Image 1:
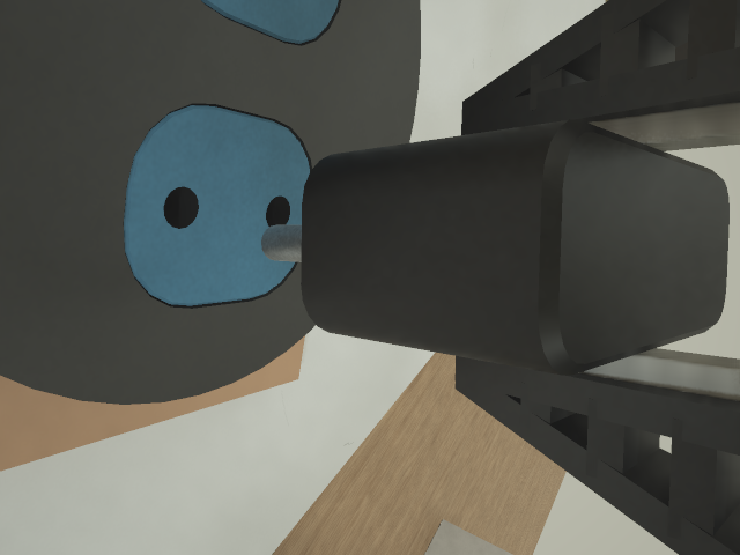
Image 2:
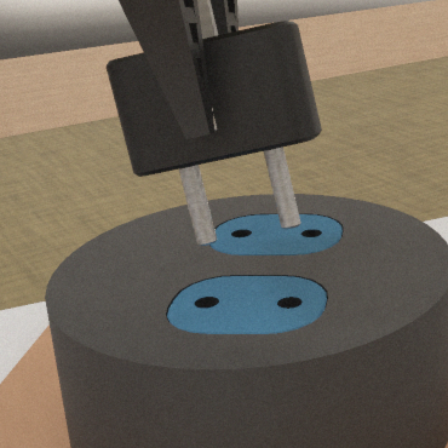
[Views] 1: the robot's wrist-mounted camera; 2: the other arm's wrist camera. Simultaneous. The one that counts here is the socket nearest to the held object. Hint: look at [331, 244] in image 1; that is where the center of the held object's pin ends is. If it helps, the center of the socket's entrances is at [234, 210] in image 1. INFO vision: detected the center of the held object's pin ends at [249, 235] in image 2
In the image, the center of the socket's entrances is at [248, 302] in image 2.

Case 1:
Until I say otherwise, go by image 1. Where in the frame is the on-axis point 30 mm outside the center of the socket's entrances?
[407, 252]
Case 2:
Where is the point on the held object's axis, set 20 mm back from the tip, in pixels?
[450, 246]
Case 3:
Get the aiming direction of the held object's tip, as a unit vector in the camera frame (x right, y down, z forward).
[-0.71, -0.04, 0.70]
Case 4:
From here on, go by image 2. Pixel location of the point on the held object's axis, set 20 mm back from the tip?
[227, 145]
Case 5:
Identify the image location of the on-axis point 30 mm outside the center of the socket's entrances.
[237, 177]
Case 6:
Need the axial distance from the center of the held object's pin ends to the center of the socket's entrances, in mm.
17
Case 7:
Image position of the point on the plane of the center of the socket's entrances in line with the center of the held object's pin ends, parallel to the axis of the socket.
[255, 305]
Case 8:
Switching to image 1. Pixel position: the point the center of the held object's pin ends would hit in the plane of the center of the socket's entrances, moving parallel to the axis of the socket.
[242, 221]
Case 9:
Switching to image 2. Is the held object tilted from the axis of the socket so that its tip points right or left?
right
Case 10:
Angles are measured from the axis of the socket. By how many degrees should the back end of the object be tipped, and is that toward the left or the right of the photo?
9°, toward the right.
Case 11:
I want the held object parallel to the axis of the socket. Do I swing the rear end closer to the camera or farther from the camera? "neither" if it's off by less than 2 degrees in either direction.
closer
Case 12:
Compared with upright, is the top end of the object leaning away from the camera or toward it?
away
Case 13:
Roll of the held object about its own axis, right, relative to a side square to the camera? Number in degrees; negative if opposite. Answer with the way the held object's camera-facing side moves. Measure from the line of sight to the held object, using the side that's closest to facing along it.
-15
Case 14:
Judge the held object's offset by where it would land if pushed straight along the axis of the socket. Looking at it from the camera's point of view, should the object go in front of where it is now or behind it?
behind
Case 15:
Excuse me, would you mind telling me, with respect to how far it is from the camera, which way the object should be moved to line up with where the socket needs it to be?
Farther from the camera
